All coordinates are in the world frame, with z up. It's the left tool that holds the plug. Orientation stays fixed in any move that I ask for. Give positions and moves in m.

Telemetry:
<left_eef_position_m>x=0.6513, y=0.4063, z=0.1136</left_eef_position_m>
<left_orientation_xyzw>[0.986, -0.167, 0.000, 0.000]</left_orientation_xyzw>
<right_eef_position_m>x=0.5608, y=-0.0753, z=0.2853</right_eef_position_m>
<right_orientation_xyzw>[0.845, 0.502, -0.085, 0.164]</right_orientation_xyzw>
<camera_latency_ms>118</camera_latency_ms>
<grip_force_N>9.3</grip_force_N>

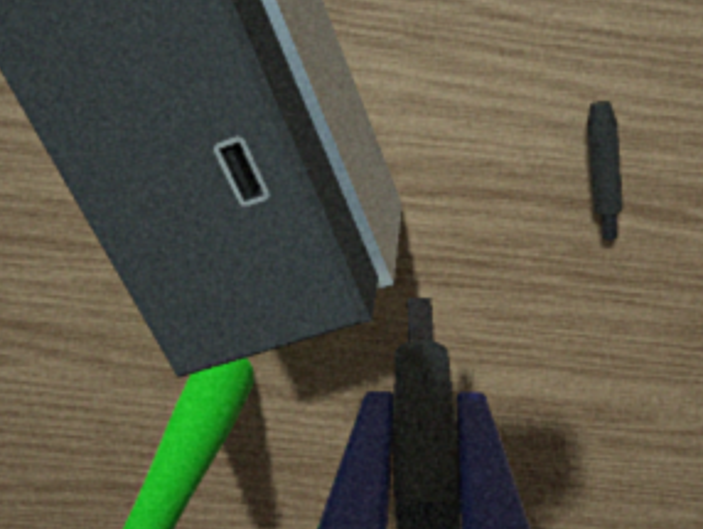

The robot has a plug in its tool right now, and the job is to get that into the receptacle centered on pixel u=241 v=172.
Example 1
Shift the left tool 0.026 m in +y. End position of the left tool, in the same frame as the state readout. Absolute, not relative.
x=0.6513, y=0.4323, z=0.1136
